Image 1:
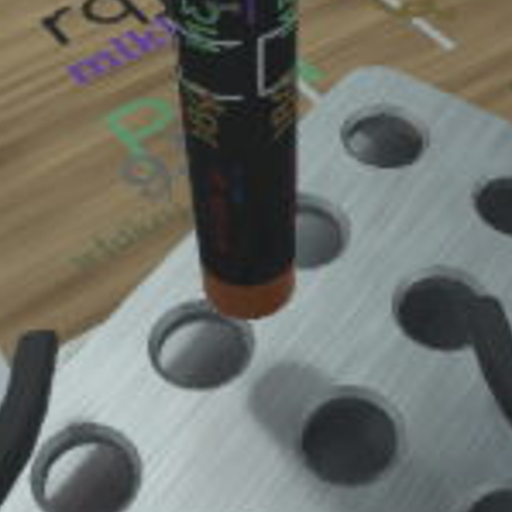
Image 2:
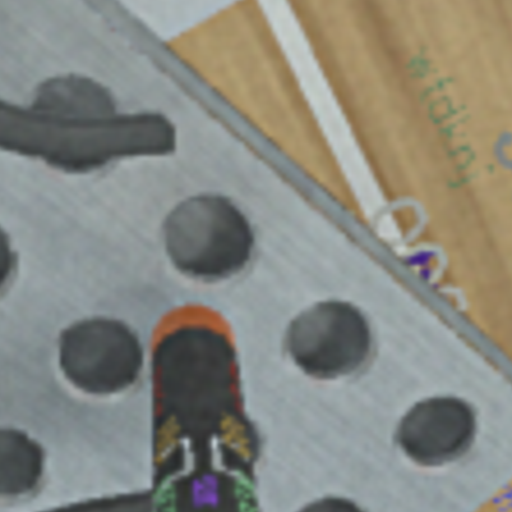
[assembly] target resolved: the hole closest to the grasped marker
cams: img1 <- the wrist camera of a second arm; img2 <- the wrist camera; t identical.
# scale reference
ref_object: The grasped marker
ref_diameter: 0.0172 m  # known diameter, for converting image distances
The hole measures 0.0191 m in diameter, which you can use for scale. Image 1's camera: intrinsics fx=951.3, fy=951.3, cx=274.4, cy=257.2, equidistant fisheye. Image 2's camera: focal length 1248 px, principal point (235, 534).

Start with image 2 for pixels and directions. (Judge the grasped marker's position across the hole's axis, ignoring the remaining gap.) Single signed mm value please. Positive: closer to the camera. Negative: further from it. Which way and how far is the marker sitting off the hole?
-10.1
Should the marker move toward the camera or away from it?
toward
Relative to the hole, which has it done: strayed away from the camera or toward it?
away
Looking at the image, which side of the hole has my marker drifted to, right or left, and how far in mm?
Left, 5.5 mm
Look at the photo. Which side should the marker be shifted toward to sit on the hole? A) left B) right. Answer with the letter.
B
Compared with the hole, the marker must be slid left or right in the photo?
Right
